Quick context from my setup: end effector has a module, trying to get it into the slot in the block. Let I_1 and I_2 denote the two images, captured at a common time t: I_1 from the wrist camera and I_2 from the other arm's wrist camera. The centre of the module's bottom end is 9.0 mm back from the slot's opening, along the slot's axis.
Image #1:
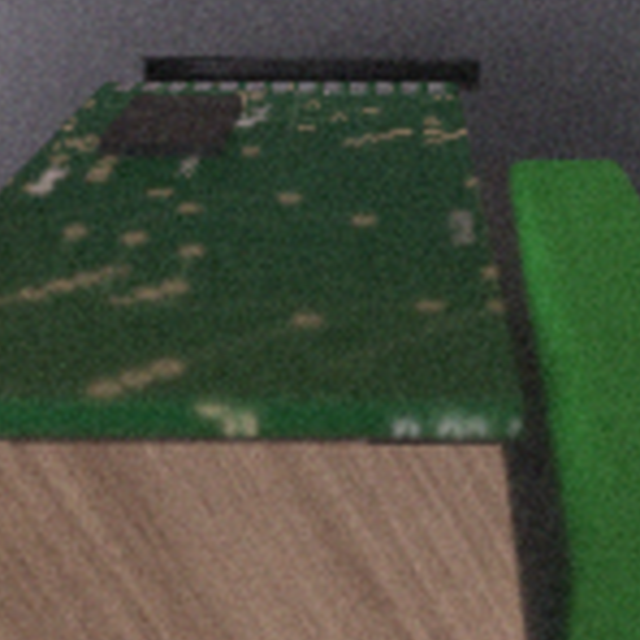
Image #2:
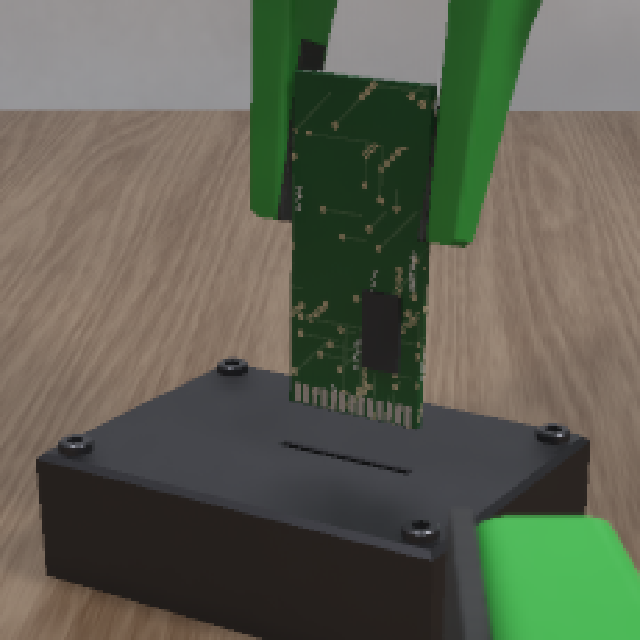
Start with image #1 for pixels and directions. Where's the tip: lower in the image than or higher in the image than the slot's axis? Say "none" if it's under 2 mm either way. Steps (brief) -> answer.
Tip at (280, 91), slot at (311, 73)
Gap along the axis ≈ 9.0 mm
Pushed straight in, it lands at (287, 73)
Its miss has a component of 0.4 px toward the bottom of the picture
Scale that way ≈ 11.69 px/mm
Offset = 0.4 / 11.69 = 0.0 mm
So: none

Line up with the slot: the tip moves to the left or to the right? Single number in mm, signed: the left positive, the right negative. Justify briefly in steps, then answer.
Tip at (280, 91), slot at (311, 73)
Gap along the axis ≈ 9.0 mm
Pushed straight in, it lands at (287, 73)
Its miss has a component of 23.6 px to the left
Scale that way ≈ 11.77 px/mm
Offset = 23.6 / 11.77 = 2.0 mm
So: -2.0

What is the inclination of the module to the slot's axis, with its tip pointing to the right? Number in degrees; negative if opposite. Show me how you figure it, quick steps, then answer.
Tip at (280, 91)
50 mm back along its center line: (198, 317)
If it were straight, that would be at (205, 274)
The difference has a component of 8.5 px to the left
At about 22.05 px/mm, that's 8.5 / 22.05 = 0.4 mm
Its rear end leans asin(0.4 / 50) = 0° that way
So: 0

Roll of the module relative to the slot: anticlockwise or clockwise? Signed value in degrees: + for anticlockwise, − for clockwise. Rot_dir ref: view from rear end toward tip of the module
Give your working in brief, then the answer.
Across its tip, its midline runs from (105, 91) to (455, 91)
Matched to the slot, that would run from (105, 90) to (455, 92)
So it's rolled about 0°
So: 0

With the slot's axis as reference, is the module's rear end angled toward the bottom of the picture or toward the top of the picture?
Down

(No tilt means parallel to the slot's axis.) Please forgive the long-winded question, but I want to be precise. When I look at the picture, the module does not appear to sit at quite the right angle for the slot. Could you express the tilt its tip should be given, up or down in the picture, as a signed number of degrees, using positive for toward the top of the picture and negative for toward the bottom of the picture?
-2°
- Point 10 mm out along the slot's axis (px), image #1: (305, 93)
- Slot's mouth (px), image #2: (345, 457)
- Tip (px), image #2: (354, 414)
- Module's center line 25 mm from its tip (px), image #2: (358, 282)
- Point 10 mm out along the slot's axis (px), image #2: (345, 407)
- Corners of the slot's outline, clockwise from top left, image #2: (281, 444), (286, 441), (412, 470), (406, 473)
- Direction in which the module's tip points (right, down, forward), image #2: [-0.02, 0.91, 0.42]
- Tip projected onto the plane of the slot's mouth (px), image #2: (354, 459)

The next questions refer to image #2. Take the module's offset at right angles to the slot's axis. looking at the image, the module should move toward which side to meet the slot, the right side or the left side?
the left side
